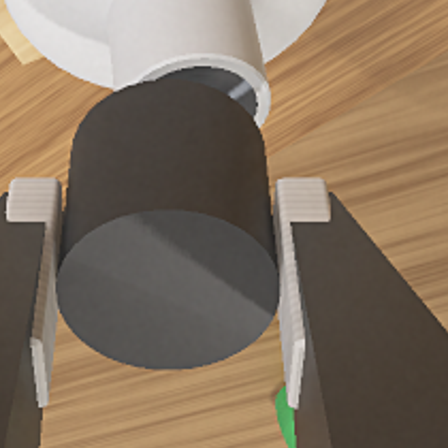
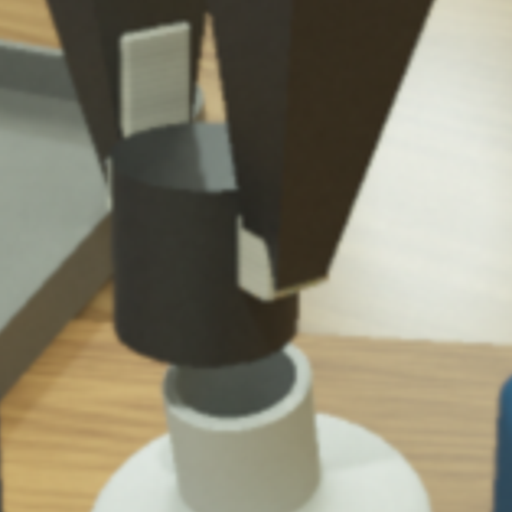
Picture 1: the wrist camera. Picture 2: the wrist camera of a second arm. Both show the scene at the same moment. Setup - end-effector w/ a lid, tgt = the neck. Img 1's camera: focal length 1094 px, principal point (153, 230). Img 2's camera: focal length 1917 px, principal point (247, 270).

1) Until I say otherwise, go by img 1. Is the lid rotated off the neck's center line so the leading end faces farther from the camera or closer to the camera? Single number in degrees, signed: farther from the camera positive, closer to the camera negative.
13

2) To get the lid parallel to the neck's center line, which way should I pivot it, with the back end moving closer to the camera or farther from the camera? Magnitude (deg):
farther, 13°

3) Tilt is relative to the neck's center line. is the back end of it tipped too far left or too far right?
left

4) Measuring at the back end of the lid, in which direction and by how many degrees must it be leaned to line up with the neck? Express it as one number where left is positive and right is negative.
-5°

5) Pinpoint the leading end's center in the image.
(168, 159)

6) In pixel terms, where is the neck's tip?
(194, 111)

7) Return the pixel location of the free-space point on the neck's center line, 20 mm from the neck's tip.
(215, 240)

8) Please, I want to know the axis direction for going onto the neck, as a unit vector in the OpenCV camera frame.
[-0.10, -0.80, 0.59]

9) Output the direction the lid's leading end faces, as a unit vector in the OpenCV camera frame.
[0.01, -0.66, 0.75]

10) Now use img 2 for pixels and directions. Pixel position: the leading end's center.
(206, 326)

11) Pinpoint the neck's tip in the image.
(235, 378)

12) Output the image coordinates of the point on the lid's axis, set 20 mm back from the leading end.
(205, 182)

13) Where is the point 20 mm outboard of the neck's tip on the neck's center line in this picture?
(218, 253)

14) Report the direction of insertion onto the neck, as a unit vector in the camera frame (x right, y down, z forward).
[0.10, 0.80, 0.59]

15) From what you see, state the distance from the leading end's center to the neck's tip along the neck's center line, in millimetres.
7 mm

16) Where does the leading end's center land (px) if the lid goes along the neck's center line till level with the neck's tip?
(212, 367)

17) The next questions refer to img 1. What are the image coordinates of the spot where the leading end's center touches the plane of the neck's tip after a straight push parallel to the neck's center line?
(162, 119)

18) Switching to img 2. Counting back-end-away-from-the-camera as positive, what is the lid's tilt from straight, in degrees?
12 degrees
